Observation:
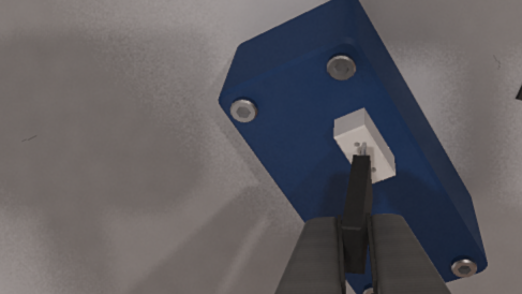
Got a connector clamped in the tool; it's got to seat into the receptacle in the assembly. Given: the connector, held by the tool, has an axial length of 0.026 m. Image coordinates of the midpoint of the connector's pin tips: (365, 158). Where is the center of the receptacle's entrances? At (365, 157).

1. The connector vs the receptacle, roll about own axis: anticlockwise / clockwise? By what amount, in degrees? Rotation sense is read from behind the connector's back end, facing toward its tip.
Clockwise, 24 degrees
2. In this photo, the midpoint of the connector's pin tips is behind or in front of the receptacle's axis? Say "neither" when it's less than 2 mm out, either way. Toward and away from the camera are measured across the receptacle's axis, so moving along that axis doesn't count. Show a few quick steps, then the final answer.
Tip at (365, 158), receptacle at (365, 157)
Gap along the axis ≈ 0.3 mm
Pushed straight in, it lands at (365, 157)
Its miss has a component of 0.2 px toward the viewer
Scale that way ≈ 3.64 px/mm
Offset = 0.2 / 3.64 = 0.1 mm
=> neither
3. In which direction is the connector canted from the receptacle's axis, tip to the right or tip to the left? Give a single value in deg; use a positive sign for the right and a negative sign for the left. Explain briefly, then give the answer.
Tip at (365, 158)
20 mm back along its center line: (356, 225)
If it were straight, that would be at (367, 227)
The difference has a component of 10.4 px to the left
At about 5.35 px/mm, that's 10.4 / 5.35 = 1.9 mm
Its back end leans asin(1.9 / 20) = 5° that way, so its tip points to the right
=> 5
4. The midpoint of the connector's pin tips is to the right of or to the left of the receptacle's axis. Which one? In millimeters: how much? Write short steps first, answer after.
Tip at (365, 158), receptacle at (365, 157)
Gap along the axis ≈ 0.3 mm
Pushed straight in, it lands at (365, 157)
Its miss has a component of 0.4 px to the right
Scale that way ≈ 4.61 px/mm
Offset = 0.4 / 4.61 = 0.1 mm
=> Right, 0.1 mm
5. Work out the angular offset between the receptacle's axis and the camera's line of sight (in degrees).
39 degrees
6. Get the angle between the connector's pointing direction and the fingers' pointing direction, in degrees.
9 degrees
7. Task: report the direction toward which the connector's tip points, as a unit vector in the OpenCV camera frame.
[0.20, -0.42, 0.88]
